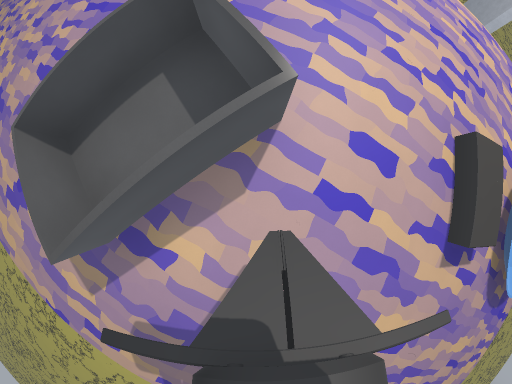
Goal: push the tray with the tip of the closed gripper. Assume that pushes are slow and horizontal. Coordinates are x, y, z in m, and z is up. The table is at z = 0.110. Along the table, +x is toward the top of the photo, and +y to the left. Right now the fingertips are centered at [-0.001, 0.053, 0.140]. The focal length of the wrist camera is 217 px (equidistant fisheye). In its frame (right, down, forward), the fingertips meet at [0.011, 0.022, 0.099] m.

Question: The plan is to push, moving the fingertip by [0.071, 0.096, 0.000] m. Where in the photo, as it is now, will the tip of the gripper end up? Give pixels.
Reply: [107, 105]

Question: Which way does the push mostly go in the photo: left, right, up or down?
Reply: left

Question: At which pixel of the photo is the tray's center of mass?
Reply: [131, 117]

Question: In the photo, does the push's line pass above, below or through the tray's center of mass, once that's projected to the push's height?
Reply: Through it

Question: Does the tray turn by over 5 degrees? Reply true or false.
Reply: false

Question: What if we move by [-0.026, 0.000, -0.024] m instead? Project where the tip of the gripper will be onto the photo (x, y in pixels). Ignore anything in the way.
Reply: [273, 271]

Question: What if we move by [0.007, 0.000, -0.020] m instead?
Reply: [275, 217]
